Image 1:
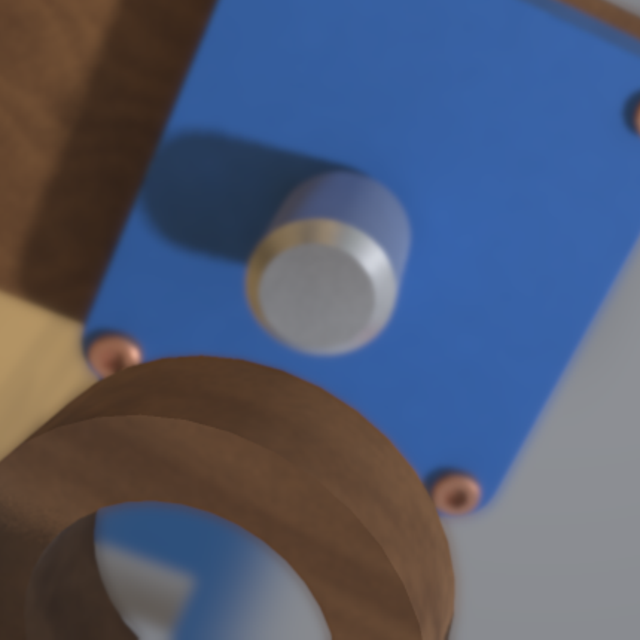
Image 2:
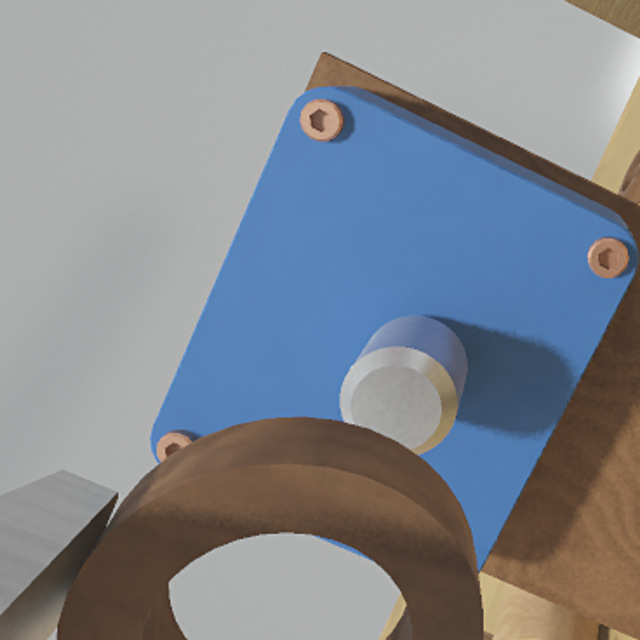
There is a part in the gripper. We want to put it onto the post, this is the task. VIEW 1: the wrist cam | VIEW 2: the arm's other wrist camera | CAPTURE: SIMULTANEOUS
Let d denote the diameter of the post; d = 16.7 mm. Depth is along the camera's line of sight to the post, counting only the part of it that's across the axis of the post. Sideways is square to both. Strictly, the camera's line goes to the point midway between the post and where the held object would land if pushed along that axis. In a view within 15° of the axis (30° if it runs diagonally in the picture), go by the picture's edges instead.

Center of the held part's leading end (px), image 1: (232, 563)
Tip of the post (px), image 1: (317, 296)
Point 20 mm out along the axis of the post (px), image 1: (274, 398)
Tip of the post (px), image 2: (396, 408)
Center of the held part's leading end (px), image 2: (293, 583)
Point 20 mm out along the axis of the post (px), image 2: (364, 479)
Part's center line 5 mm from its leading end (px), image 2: (285, 622)
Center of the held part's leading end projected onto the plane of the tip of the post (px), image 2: (383, 404)
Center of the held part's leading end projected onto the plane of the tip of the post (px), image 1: (333, 302)
